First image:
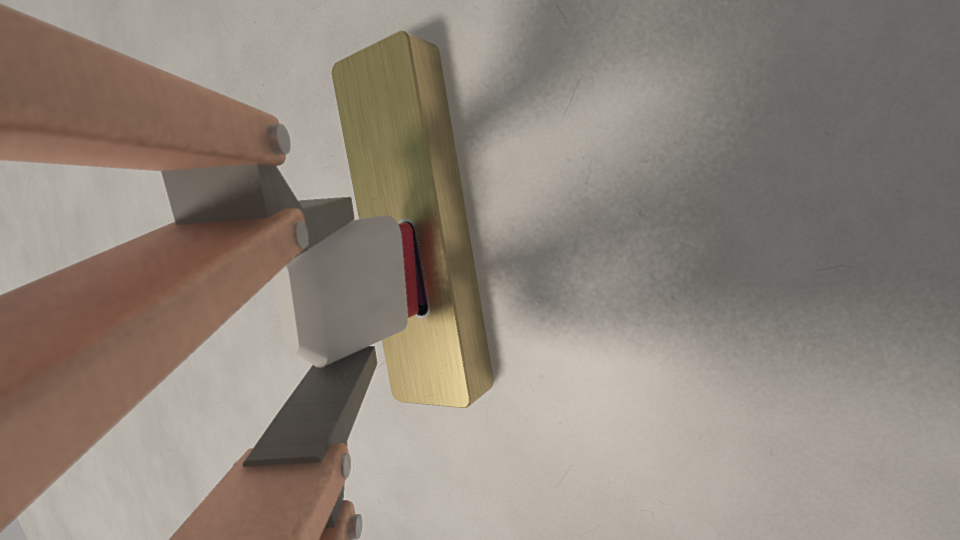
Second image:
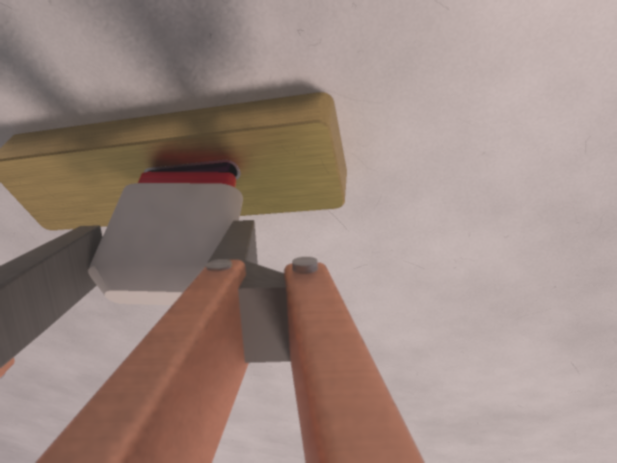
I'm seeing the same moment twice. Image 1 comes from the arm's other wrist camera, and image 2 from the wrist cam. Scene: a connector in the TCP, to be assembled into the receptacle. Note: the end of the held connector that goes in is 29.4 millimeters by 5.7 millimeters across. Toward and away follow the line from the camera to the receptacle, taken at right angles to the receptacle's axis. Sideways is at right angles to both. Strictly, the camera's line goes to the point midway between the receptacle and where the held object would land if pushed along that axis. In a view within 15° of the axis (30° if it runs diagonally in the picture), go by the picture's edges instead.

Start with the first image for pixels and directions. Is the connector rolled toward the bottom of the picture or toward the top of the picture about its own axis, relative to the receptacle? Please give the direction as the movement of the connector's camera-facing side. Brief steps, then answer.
Across its leading end, its midline runs from (405, 222) to (412, 314)
Matched to the receptacle, that would run from (399, 223) to (418, 315)
So it's rolled about 10° toward the bottom of the picture
Answer: down
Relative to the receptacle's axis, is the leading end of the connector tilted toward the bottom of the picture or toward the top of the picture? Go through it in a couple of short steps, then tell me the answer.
Leading end at (409, 269)
30 mm back along its center line: (327, 294)
If it were straight, that would be at (332, 289)
The difference has a component of 3.3 px toward the bottom of the picture
At about 3.94 px/mm, that's 3.3 / 3.94 = 0.8 mm
Its tail end leans asin(0.8 / 30) = 2° that way, so its leading end points toward the top of the picture
Answer: up
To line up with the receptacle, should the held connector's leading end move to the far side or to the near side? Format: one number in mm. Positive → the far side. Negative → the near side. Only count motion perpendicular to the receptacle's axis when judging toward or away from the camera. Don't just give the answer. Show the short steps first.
The first image: leading end at (409, 269), receptacle at (413, 269)
The second image: leading end at (188, 178), receptacle at (191, 174)
Let g be the gap along the axis, d the offset away from the first image's camera, and s the offset downward in the first image
s ≈ -0.1 mm
In the first image it looks 1.3 mm out along the axis: 0.65 g + 0.76 d = 1.3
In the second image it looks -0.2 mm across the axis (right is positive): 0.73 d + 0.68 s = -0.2
Solving: g = 2.2 mm, d = -0.2 mm
Answer: 0.2
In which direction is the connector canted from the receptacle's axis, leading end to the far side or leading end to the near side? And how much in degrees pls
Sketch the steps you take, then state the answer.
If it were straight, the connector would be seen about 41° from end-on
It's seen about 46° from end-on
Its tail end leans 46 - 41 = 5° to the far side, so its leading end points to the near side
Answer: near side, 5 deg
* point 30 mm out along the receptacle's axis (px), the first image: (339, 288)
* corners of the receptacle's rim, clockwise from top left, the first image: (397, 223), (412, 220), (429, 315), (413, 315)
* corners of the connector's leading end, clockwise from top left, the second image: (138, 171), (234, 171), (237, 185), (145, 184)
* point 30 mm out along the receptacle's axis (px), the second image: (158, 248)
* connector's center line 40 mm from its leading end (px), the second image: (152, 292)
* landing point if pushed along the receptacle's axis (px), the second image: (190, 174)
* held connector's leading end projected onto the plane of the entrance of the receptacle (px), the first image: (413, 268)
